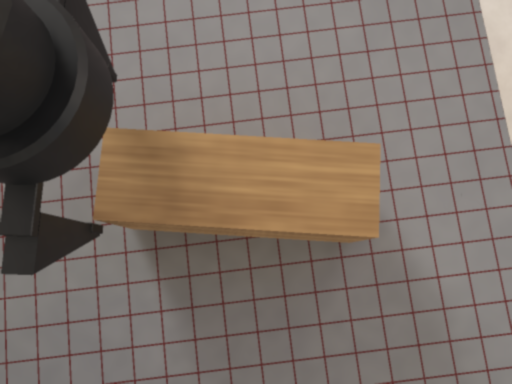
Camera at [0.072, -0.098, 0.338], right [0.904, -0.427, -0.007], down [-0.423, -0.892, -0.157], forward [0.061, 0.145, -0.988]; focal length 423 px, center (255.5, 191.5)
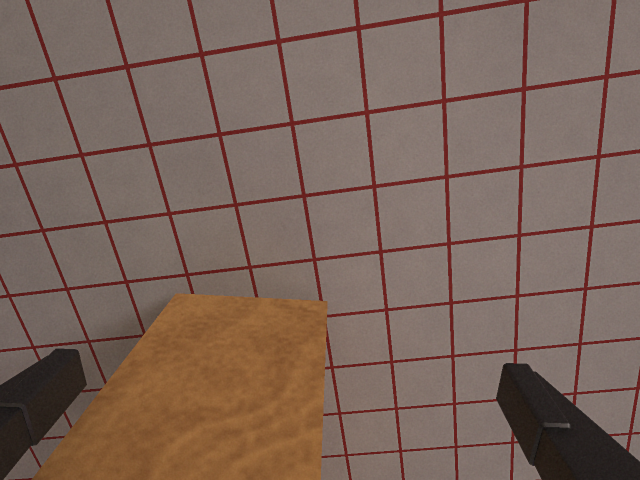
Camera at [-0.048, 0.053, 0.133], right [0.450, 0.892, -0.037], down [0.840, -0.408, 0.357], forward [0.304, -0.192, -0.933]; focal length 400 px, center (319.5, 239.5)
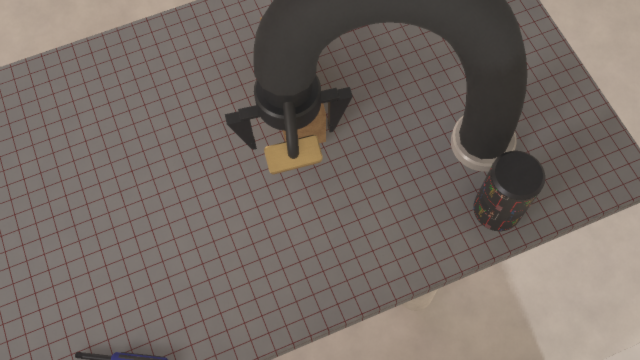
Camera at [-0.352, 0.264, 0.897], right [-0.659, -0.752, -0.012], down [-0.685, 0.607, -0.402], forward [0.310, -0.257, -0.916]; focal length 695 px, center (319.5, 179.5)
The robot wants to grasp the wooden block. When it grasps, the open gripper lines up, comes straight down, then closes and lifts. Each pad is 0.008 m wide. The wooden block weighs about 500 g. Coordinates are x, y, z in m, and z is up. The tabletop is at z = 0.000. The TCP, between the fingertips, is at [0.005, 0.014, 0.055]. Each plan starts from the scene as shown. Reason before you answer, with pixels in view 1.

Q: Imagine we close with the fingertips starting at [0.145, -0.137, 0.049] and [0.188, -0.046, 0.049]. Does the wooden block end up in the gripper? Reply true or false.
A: Open fingertips: [382, 264] and [376, 120]
Their height above the table: 0.049 m
Way in: clear.
Between the pads: nothing. They close 0.003 m to the side of it.
Answer: false

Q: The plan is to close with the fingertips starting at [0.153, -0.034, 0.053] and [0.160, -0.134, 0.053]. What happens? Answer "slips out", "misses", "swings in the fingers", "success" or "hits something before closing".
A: Open fingertips: [325, 124] and [402, 251]
Their height above the table: 0.053 m
Way in: clear.
The fingers overlap it by 0.030 m from their tips.
They meet a corner or a slope.
That's too steep for friction to hold.
Answer: slips out

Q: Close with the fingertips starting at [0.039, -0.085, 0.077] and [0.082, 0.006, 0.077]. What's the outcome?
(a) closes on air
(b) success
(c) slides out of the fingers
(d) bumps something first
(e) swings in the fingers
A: Open fingertips: [200, 262] and [204, 104]
Their height above the table: 0.077 m
Way in: clear.
The fingers overlap it by 0.006 m from their tips.
Width at the pads: 0.058 m
Once gripped, the pads press on it head-on.
Weight: about 500 g
Center of mass: [241, 191], 0.023 m horizontally from the middle of where it's gripped
The pads can hold that.
Answer: b

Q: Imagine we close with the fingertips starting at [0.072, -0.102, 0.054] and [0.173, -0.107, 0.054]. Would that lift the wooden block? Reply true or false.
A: Open fingertips: [262, 264] and [400, 205]
Their height above the table: 0.054 m
Way in: clear.
The fingers overlap it by 0.029 m from their tips.
They meet a corner or a slope.
That's too steep for friction to hold.
Answer: false

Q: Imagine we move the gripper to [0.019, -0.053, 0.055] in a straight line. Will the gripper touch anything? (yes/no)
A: Path of the gripper's tip: [102, 151] to [158, 231]
Height above the table: 0.055 m to 0.055 m
After 0.055 m, a finger hits the wooden block at [146, 142].
Answer: yes
